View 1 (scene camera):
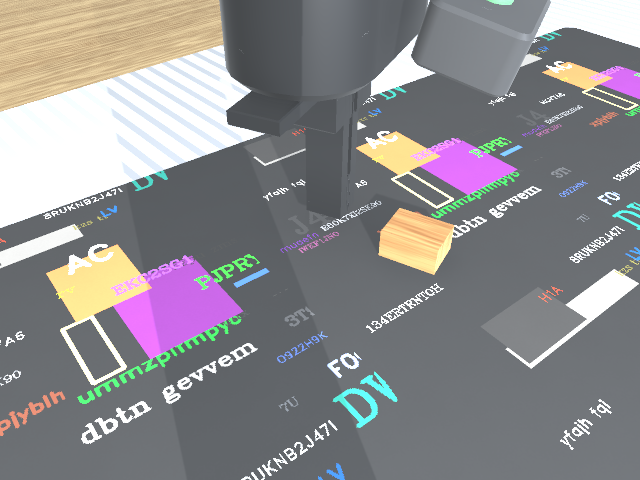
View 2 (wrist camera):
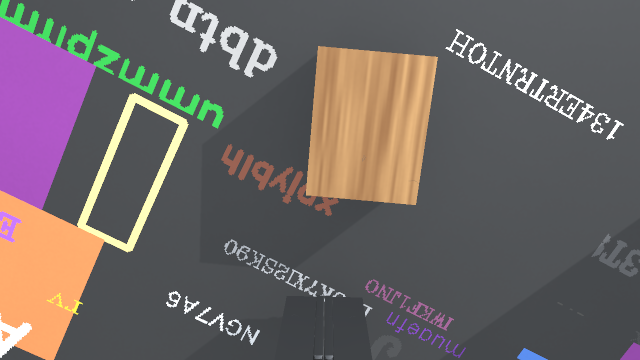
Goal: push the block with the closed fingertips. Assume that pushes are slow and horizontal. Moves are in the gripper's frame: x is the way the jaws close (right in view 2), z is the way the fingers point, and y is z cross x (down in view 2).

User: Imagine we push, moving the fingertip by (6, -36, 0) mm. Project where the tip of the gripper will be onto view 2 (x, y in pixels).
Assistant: (355, 175)

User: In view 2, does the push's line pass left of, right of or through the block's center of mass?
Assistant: Through it

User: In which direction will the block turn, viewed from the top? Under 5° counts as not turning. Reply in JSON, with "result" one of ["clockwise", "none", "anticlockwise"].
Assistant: {"result": "none"}

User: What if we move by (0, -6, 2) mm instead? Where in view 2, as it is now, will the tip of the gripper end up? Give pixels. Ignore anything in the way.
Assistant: (324, 302)

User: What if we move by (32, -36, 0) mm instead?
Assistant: (484, 176)
